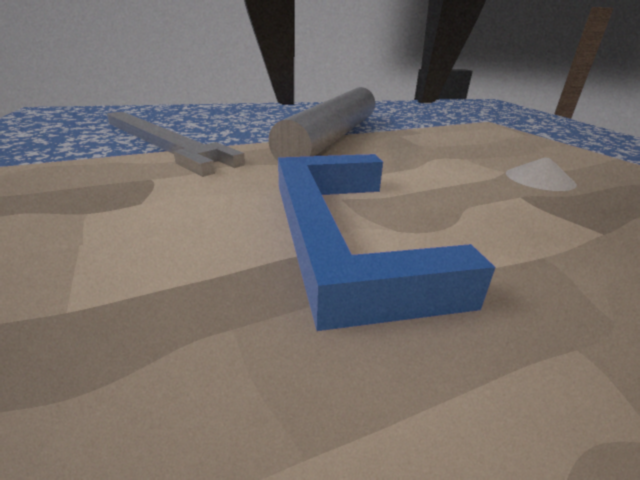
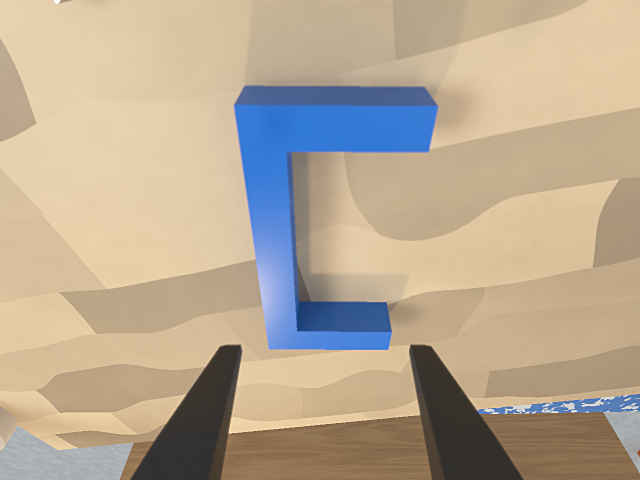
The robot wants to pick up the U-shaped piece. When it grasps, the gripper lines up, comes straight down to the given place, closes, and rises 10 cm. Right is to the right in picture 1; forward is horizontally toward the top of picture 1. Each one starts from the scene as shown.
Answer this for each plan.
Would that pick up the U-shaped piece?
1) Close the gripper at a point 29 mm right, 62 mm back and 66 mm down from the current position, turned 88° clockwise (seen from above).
Yes
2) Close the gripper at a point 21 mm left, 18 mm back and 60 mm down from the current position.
Yes
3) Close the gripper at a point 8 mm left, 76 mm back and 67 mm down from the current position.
No
